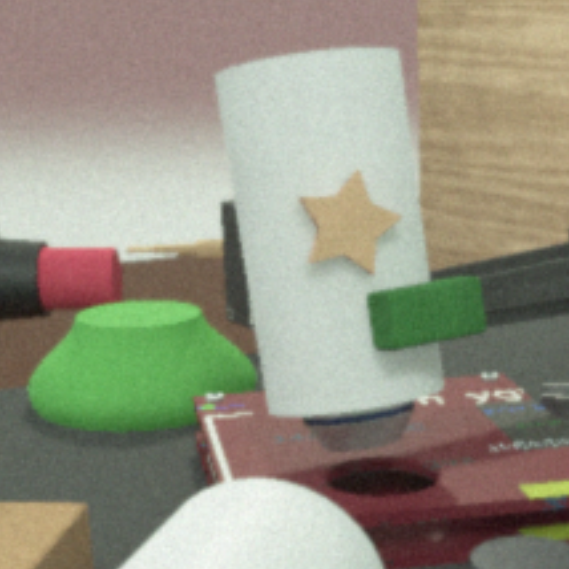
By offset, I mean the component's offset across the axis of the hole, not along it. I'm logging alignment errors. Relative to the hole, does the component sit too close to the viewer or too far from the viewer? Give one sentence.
It sits too far from the viewer.

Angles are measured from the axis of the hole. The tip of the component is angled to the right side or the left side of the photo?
It is angled to the right side.

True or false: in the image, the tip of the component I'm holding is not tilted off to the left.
True

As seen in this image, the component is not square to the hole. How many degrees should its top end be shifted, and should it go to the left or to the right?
7 degrees, to the right

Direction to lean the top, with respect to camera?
Toward the camera.

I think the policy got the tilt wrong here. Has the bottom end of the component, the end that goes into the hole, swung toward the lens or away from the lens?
toward

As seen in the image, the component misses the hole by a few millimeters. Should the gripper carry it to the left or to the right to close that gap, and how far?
To the right, 4 mm

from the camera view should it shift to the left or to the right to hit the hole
to the right
